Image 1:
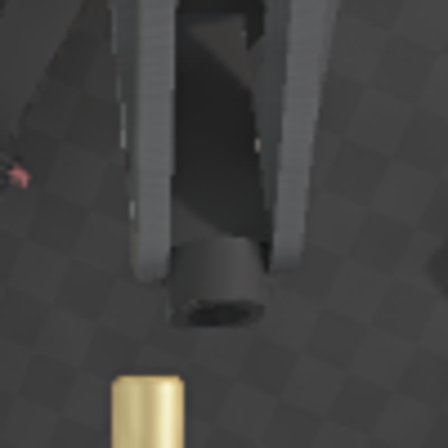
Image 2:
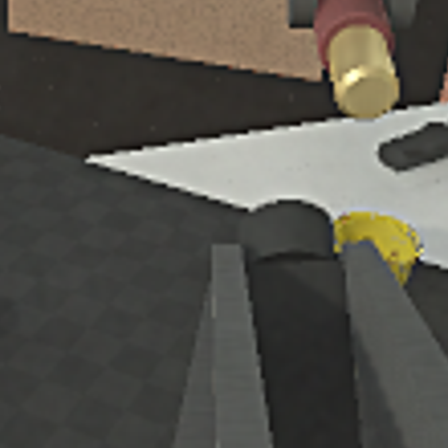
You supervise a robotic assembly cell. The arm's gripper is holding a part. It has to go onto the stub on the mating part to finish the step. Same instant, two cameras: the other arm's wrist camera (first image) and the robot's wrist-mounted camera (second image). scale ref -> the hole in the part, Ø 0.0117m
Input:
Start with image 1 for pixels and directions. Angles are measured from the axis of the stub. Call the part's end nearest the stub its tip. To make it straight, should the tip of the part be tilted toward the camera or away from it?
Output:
The tip should be tilted 14.7° away from the camera.
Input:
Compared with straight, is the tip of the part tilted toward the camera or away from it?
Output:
The tip is tilted 14.7° toward the camera.
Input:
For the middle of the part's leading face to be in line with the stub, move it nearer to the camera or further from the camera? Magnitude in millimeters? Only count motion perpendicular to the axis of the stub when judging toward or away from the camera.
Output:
nearer, 23 mm
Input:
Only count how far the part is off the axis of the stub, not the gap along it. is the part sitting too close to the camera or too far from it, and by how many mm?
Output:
too far from the camera, 23 mm
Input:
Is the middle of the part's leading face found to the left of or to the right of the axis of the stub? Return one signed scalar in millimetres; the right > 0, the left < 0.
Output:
11
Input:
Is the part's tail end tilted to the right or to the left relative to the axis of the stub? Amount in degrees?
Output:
left, 4.1°
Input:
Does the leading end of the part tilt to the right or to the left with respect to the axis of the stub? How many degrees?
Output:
right, 4.1°
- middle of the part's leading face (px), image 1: [216, 316]
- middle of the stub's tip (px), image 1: [147, 375]
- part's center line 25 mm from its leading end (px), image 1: [207, 185]
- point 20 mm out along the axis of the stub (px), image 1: [149, 246]
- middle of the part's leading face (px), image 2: [285, 227]
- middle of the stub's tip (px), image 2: [368, 97]
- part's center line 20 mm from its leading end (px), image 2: [293, 322]
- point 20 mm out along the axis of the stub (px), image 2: [384, 161]
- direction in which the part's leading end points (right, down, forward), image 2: [-0.02, -0.80, 0.60]
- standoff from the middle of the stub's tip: 11 mm
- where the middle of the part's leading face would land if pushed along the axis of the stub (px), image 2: [282, 192]
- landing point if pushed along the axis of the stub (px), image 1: [215, 376]
